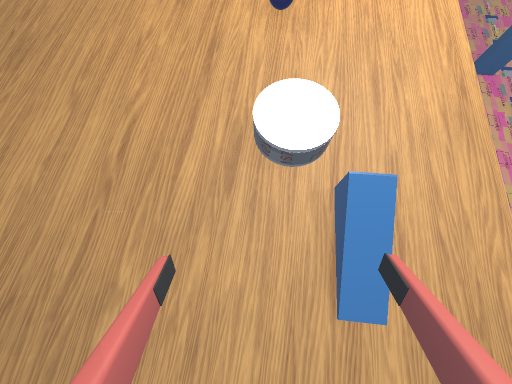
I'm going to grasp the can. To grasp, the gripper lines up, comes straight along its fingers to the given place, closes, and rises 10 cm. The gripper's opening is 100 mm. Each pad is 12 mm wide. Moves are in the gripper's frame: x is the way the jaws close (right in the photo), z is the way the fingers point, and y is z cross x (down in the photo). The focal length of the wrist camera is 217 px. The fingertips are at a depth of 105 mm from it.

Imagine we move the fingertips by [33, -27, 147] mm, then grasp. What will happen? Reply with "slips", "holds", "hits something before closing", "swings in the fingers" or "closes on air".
holds

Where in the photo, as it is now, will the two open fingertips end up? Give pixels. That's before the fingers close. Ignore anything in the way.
[250, 128] and [350, 125]

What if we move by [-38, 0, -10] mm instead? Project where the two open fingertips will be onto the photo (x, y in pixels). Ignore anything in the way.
[82, 280] and [303, 279]

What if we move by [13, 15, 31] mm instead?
[215, 241] and [372, 240]
